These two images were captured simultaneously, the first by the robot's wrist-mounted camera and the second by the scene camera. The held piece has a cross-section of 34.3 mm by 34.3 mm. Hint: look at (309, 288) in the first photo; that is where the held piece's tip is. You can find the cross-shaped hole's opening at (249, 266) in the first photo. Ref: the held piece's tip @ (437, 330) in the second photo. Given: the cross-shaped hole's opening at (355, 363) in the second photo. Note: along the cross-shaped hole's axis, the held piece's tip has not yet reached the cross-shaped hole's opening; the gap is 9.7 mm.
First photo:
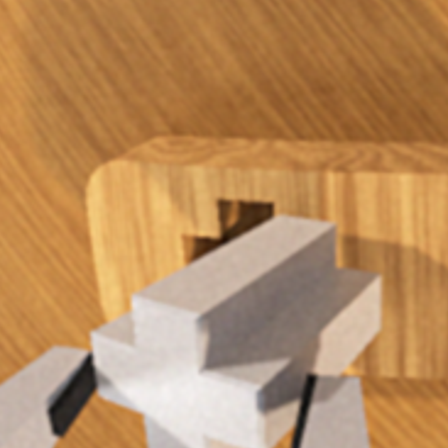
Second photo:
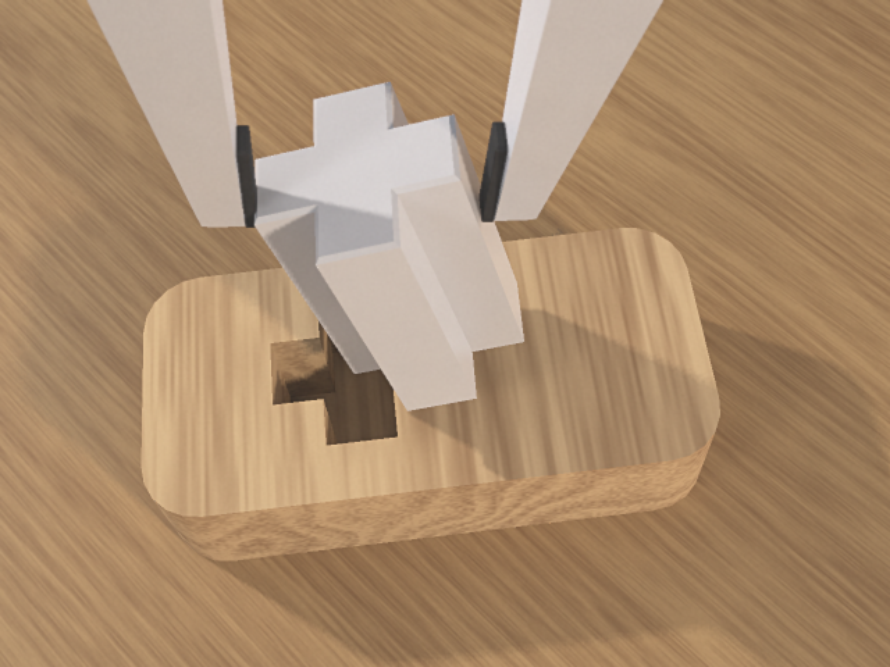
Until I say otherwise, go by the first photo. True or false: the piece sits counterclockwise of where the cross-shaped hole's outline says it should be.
False.

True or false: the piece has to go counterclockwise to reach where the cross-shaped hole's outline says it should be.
True.

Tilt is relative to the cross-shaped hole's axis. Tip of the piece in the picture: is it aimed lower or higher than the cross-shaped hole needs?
lower

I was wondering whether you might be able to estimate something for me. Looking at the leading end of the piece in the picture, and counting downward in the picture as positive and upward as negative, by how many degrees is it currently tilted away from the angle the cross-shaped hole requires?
+3°
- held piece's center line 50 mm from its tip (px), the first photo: (181, 386)
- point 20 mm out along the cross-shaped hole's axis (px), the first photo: (220, 301)
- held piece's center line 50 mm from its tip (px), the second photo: (359, 179)
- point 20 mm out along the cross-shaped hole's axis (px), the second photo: (343, 316)
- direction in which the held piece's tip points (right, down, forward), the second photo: [0.25, 0.49, 0.84]
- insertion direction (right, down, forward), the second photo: [0.05, 0.48, 0.88]
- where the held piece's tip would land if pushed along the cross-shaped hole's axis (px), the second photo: (439, 353)
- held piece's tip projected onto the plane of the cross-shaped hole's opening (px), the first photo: (319, 271)

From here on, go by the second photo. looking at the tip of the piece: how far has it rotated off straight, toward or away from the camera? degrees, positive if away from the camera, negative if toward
-4°

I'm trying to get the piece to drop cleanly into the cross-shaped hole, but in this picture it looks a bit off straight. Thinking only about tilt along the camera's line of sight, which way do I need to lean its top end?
Toward the camera
